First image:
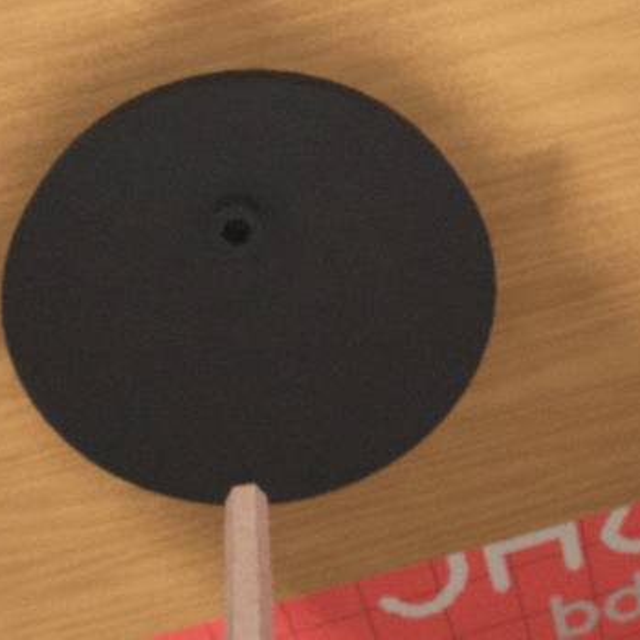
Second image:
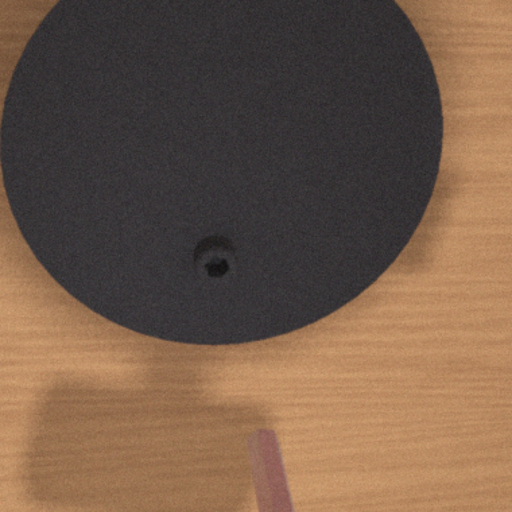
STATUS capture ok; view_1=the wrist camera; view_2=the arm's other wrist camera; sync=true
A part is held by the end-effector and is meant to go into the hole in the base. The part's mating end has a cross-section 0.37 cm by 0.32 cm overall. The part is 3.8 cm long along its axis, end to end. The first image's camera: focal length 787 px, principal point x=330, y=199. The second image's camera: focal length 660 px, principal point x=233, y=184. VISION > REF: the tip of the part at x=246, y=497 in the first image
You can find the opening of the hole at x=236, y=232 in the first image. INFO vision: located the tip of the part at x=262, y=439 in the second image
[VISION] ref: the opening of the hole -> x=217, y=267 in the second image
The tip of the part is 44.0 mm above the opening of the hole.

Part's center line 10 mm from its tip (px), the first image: x=248, y=593
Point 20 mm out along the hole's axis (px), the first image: x=237, y=309
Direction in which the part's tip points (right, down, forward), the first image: [-0.11, -0.40, 0.91]
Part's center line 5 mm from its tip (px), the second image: x=269, y=475
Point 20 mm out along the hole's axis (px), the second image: x=229, y=338
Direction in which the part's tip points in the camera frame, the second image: [-0.11, -0.40, 0.91]
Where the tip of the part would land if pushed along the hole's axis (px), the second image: x=222, y=243
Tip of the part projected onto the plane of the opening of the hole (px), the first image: x=241, y=262
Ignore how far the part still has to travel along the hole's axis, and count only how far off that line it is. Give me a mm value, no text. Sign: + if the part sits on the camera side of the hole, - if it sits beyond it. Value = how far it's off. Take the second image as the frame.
4.4
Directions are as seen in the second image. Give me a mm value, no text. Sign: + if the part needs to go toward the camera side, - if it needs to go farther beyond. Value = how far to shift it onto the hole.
-4.4
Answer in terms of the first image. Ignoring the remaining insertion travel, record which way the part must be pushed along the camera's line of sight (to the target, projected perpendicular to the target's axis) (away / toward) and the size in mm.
Toward, 4.7 mm
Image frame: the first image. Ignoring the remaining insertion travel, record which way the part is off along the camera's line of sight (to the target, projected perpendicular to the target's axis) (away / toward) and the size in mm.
Away, 4.7 mm
